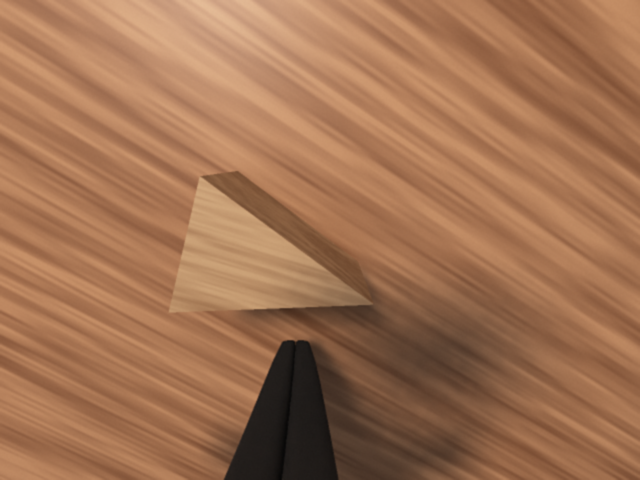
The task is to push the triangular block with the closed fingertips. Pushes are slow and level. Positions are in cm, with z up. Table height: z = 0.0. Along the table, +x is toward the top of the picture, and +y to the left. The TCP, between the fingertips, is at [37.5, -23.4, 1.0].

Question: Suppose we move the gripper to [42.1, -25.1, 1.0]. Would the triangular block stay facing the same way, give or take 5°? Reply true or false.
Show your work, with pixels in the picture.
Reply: The push goes from [295, 344] to [337, 237].
In the picture, it goes mostly up.
The center of mass is at [261, 248]. Projected to the push's height, it's at [266, 240].
The push's line passes right of the center of mass.
Pushing up, right of the center of mass, turns it counterclockwise.
Answer: false

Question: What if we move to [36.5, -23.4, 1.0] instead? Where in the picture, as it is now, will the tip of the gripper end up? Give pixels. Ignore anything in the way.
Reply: [296, 364]

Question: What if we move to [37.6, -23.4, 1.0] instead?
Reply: [295, 342]

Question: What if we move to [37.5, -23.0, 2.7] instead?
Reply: [279, 370]

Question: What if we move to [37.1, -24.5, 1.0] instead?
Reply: [321, 352]

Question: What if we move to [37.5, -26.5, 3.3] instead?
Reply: [378, 381]
